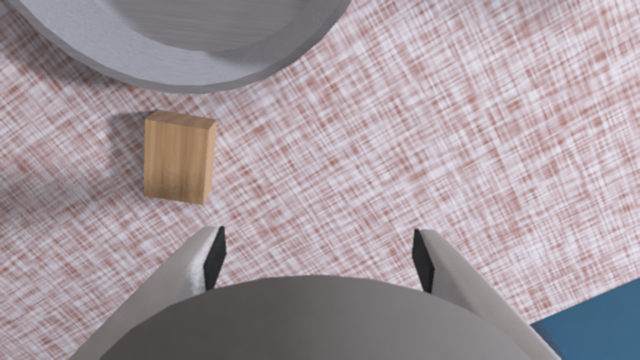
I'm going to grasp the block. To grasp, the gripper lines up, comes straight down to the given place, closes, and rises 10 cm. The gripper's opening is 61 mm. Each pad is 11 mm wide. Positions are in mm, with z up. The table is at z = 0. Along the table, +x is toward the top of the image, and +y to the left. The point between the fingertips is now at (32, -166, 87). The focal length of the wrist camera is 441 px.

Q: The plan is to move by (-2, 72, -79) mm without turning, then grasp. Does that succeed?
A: Yes
